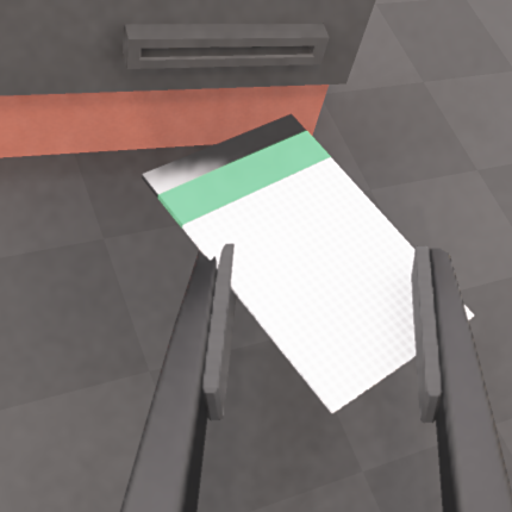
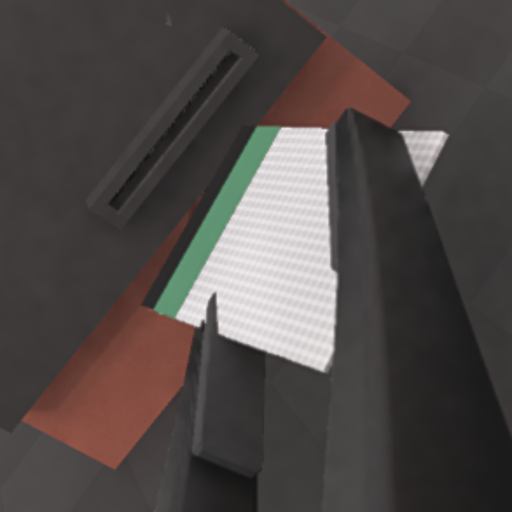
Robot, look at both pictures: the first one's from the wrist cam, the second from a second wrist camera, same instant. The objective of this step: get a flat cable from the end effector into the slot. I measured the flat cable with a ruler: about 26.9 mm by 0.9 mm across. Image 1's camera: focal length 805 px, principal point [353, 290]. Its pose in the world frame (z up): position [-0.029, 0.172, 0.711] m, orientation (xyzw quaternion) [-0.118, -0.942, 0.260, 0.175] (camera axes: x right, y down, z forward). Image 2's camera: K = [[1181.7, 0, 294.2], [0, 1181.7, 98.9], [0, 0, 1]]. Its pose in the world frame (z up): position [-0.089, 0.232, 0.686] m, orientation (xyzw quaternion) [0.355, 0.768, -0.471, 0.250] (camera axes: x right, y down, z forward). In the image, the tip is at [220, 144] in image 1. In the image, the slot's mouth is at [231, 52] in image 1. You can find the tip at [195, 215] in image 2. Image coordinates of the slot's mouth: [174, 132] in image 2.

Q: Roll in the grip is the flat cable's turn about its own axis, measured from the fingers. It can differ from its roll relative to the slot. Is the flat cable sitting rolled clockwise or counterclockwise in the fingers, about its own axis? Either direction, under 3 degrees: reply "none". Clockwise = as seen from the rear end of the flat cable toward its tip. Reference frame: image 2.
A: Clockwise
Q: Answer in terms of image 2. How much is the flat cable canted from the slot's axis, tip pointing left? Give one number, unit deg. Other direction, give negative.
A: 13.9
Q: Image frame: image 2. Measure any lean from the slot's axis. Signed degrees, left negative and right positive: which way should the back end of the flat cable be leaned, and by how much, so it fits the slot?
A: -13.9°
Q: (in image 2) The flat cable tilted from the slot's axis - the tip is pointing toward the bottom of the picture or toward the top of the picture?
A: Down
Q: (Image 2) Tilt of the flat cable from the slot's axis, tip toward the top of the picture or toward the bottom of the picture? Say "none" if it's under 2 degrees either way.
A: Down
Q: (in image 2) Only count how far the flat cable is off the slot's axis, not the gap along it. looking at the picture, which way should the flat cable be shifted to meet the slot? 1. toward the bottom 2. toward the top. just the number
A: 2
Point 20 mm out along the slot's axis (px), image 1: [265, 149]
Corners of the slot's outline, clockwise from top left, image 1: [141, 49], [315, 47], [312, 55], [141, 58]
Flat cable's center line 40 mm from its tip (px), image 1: [393, 345]
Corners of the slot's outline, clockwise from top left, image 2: [231, 51], [240, 58], [118, 211], [108, 205]
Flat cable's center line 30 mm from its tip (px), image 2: [318, 236]
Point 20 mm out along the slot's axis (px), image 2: [209, 184]
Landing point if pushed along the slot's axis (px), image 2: [169, 172]
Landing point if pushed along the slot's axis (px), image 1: [197, 69]
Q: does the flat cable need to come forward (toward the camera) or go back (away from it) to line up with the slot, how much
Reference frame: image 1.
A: forward, 1 mm
